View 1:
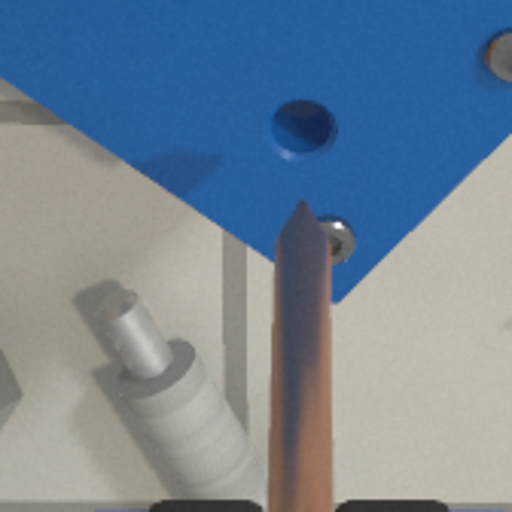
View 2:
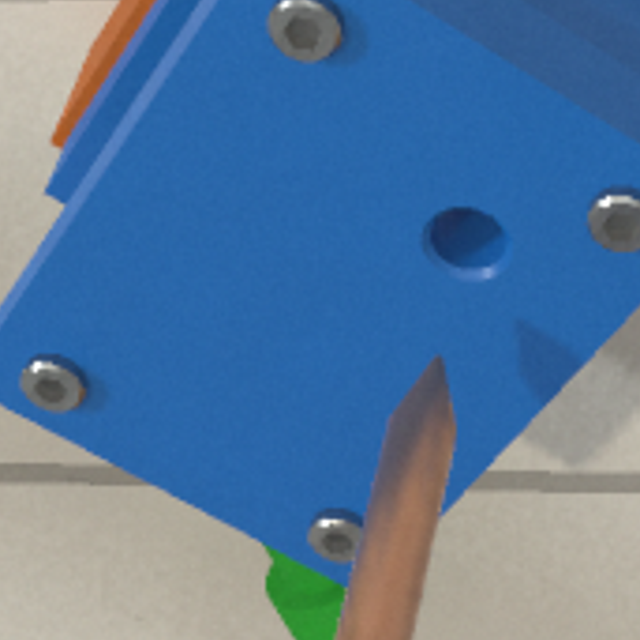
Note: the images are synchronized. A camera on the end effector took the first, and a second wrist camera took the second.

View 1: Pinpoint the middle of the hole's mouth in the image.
(301, 130)
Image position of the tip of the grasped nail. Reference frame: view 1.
(302, 203)
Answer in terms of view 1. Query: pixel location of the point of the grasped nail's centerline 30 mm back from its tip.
(300, 425)
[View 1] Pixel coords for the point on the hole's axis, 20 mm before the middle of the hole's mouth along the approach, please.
(300, 254)
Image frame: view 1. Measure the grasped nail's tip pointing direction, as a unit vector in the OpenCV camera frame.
[-0.07, -0.58, 0.81]
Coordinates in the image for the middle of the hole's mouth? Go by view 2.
(467, 244)
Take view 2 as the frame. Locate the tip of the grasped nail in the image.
(438, 359)
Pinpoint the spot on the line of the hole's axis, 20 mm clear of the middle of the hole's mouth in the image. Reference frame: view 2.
(421, 440)
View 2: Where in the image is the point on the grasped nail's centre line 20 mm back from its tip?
(388, 577)
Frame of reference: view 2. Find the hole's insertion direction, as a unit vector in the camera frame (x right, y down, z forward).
[0.12, -0.72, 0.68]
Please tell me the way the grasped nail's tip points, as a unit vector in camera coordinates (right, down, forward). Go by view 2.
[0.12, -0.72, 0.68]
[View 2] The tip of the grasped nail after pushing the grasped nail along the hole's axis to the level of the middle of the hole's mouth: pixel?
(465, 242)
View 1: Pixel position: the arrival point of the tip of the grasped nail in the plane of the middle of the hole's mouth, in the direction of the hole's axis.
(303, 129)
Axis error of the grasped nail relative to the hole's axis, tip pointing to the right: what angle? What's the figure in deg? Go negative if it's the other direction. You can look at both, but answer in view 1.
0
